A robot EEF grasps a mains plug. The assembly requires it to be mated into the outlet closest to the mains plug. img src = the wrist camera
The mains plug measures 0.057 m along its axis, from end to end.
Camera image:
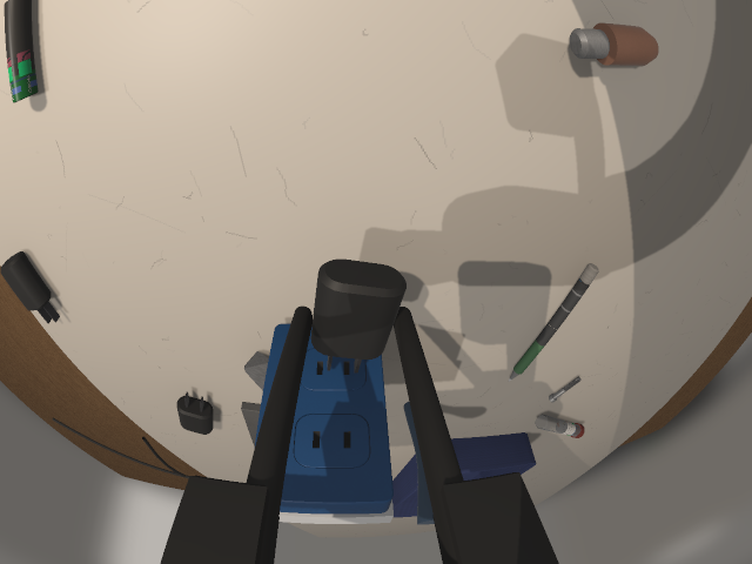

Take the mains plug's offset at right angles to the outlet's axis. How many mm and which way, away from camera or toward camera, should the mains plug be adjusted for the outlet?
1.4 mm away from the camera.
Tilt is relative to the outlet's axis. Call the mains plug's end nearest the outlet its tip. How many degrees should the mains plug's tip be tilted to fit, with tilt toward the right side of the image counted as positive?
9.9°
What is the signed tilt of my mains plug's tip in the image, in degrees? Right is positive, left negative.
-9.9°
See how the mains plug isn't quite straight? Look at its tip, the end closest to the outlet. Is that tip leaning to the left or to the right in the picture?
Left
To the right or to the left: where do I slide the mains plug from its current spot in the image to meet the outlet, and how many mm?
To the left, 4.3 mm
